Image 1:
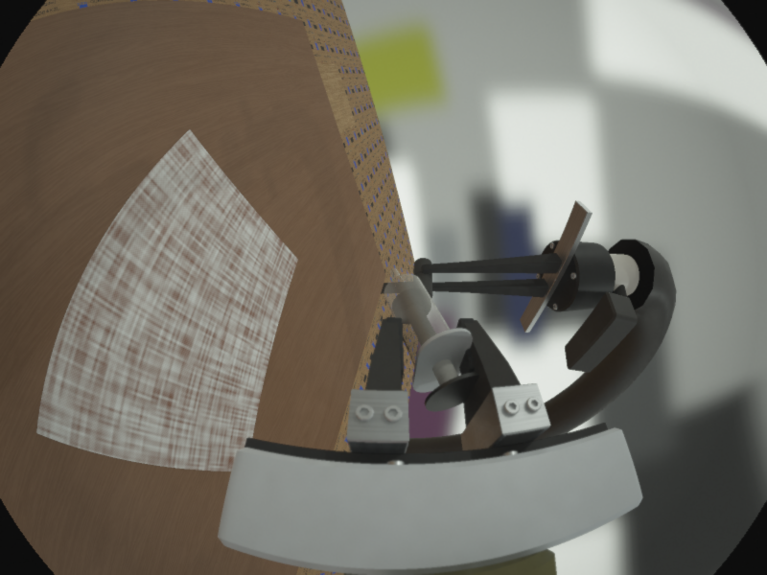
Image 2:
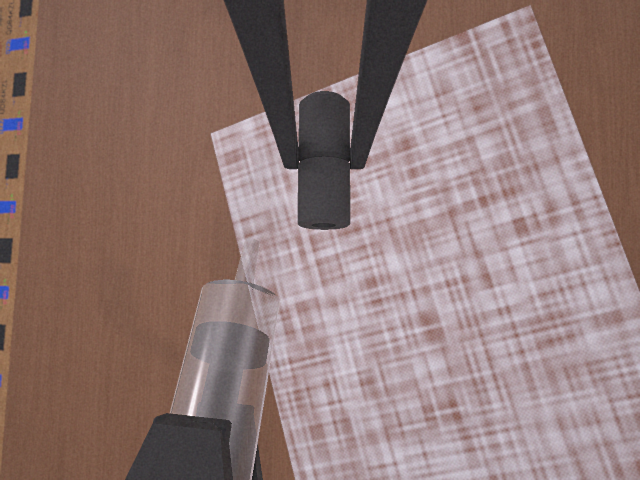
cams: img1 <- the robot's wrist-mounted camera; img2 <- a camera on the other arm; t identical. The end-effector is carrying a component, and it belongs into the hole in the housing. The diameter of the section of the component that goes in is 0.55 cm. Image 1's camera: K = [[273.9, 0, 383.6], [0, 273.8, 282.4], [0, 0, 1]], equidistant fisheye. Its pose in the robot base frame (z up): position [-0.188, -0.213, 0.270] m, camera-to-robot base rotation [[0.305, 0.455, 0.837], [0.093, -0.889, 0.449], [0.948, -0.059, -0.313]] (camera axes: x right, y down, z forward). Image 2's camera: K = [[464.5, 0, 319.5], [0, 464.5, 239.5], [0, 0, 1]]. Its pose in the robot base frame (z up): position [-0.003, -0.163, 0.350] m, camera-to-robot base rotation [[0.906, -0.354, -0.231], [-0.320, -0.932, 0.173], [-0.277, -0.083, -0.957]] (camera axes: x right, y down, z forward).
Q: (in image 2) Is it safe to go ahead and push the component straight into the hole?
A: No. Swing the component's rear end 7° to the right and 22° further from the camera, pivoting on its leading end. Shift the component 19.3 mm to the right and 21.2 mm nearer to the camera. Then slide it straight in.
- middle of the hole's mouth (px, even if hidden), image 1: [422, 296]
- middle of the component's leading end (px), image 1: [393, 271]
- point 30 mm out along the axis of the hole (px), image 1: [421, 334]
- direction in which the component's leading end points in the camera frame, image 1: [-0.27, -0.60, 0.75]
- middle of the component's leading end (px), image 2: [252, 242]
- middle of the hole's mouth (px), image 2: [323, 225]
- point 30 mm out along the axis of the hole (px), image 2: [322, 346]
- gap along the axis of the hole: 1.5 mm
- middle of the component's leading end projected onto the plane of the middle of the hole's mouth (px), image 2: [252, 237]
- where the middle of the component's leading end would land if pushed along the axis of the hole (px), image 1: [393, 269]
